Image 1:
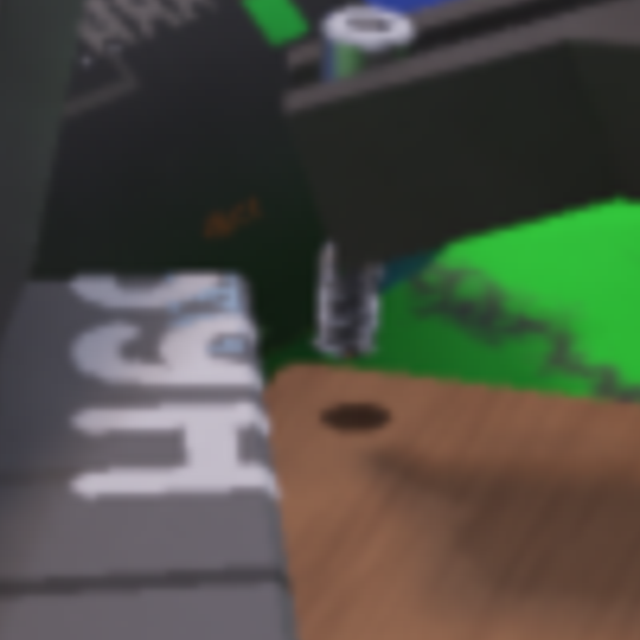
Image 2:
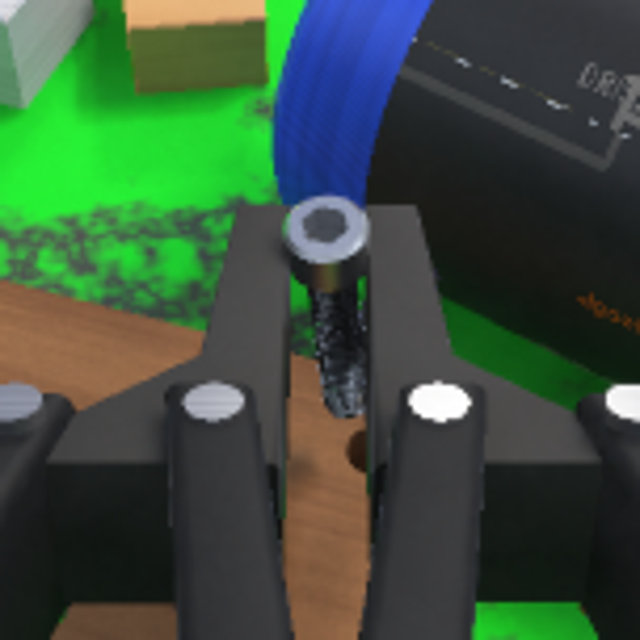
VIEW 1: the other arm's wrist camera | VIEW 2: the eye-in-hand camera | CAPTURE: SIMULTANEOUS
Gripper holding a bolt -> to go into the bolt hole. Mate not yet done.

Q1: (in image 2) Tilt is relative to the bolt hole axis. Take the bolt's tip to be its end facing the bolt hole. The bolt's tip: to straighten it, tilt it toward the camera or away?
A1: Toward, by 3.4°.

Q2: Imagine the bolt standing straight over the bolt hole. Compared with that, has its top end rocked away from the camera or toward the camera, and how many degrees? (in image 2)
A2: Toward the camera, 3.4 degrees.

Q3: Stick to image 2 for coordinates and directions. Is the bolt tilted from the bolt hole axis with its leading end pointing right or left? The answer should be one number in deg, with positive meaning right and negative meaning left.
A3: 4.3

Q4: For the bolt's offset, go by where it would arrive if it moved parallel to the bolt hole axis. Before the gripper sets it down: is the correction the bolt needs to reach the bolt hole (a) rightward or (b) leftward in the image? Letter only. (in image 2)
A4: a

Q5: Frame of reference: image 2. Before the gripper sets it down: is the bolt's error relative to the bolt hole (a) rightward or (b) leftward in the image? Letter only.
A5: b

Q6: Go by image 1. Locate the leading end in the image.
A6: (346, 345)

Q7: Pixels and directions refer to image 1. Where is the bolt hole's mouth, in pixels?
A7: (356, 417)

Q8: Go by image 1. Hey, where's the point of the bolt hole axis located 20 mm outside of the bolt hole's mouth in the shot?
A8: (358, 206)

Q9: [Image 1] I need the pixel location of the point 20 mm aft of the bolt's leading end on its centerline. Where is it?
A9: (361, 135)

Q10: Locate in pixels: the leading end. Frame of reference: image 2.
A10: (347, 400)

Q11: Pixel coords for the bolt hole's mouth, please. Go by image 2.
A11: (375, 450)

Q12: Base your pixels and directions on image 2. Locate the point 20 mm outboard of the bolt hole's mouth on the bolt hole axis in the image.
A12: (380, 340)

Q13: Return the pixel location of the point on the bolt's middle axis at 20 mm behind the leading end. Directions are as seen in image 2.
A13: (333, 290)

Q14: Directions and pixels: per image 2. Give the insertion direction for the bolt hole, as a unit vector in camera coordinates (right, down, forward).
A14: [-0.05, 0.60, 0.80]

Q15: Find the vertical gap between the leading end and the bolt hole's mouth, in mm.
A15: 8

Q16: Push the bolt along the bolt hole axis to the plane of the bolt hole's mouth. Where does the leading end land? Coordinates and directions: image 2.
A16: (346, 443)

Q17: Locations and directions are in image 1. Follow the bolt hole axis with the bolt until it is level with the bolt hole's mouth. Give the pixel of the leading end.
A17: (345, 432)

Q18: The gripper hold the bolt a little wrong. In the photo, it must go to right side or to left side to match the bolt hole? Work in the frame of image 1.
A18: Right side

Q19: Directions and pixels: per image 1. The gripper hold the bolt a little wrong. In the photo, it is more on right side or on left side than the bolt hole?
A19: Left side
